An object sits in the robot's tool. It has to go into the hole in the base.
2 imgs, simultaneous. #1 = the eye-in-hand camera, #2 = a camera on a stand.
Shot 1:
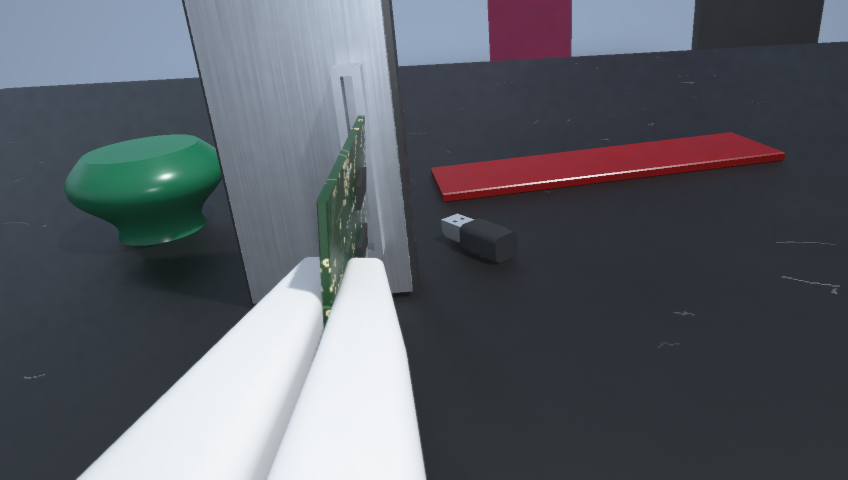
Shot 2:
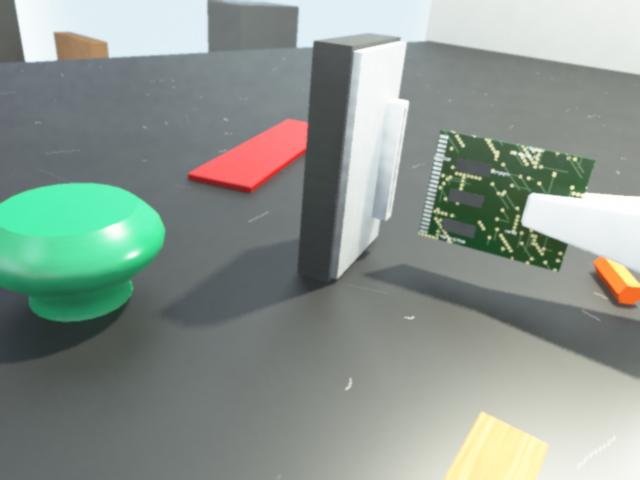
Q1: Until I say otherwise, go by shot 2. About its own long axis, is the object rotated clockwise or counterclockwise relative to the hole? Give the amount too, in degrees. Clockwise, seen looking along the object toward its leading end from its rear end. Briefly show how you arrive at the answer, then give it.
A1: Across its leading end, its midline runs from [418, 232] to [440, 130]
Matched to the hole, that would run from [420, 231] to [438, 131]
So it's rolled about 6° clockwise
=> Clockwise, 6 degrees

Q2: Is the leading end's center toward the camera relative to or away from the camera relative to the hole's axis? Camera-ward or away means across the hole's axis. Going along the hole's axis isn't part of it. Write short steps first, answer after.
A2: Shot 2: leading end at [429, 183], hole at [396, 163]
Shot 1: leading end at [363, 210], hole at [358, 168]
Let g be the gap along the axis, d the offset away from shot 2's camera, and s the offset downward in shot 2
s ≈ 5.4 mm
In shot 2 it looks 16.2 mm out along the axis: 0.97 g + 0.26 d = 16.2
In shot 1 it looks 4.8 mm across the axis (right is positive): 0.99 d + 0.12 s = 4.8
Solving: g = 15.6 mm, d = 4.2 mm
=> Away

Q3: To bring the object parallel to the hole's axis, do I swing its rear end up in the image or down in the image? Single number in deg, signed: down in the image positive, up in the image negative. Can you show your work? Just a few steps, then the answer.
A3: Leading end at [429, 183]
30 mm back along its center line: [497, 199]
If it were straight, that would be at [497, 199]
The difference has a component of 0.0 px down in the image
At about 2.36 px/mm, that's 0.0 / 2.36 = 0.0 mm
Its rear end leans asin(0.0 / 30) = 0° that way
=> 0

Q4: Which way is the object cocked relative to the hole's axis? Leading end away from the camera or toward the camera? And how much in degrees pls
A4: 0 degrees

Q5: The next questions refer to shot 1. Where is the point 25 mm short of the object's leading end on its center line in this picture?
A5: [353, 249]

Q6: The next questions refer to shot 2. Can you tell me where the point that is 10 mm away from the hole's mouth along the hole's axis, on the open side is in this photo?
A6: [417, 168]

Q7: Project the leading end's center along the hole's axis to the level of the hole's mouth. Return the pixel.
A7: [395, 176]

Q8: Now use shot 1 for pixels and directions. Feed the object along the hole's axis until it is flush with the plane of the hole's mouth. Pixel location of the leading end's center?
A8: [368, 190]

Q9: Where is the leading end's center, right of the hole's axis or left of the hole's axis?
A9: Right

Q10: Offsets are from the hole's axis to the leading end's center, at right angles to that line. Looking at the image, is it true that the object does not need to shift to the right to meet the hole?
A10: Yes
